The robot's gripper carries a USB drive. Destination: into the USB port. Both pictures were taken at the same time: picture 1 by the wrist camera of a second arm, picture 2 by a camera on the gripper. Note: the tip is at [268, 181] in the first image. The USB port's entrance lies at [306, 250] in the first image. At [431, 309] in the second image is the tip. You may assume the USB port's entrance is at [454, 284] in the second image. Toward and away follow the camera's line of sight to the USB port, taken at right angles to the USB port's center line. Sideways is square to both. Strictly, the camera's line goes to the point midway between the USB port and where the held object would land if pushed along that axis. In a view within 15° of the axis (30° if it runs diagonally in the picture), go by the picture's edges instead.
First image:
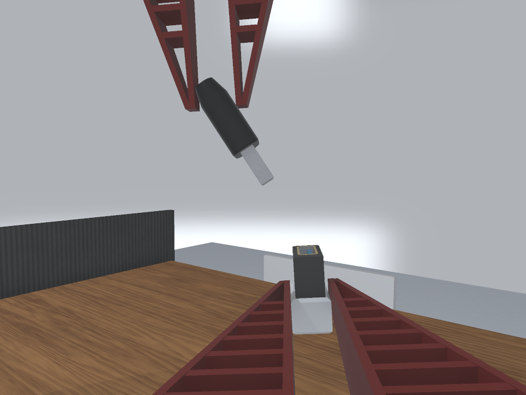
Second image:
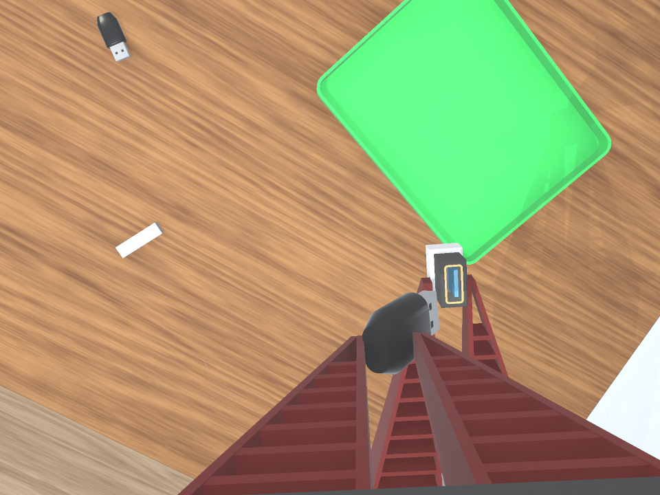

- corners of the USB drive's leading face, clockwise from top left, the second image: [422, 290], [436, 290], [440, 329], [425, 328]
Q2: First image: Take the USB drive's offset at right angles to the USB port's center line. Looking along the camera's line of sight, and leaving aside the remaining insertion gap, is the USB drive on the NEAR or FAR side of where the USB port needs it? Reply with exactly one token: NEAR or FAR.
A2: NEAR
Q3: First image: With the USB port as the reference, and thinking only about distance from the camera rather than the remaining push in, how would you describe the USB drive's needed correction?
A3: Further from the camera
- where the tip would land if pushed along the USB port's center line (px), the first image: [272, 252]
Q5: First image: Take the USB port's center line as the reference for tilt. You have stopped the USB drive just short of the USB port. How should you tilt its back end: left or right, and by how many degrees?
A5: Right, 30°
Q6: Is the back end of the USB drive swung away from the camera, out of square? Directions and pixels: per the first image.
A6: Yes
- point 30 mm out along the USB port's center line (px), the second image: [474, 311]
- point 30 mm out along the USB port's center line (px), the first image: [301, 156]
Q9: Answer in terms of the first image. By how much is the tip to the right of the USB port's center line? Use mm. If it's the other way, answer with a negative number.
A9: -11
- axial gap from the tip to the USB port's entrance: 23 mm
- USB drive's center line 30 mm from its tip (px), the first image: [216, 102]
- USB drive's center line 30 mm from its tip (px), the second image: [386, 341]
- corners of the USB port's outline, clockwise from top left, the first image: [298, 246], [313, 246], [315, 253], [299, 254]
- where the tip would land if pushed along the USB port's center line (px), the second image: [421, 289]
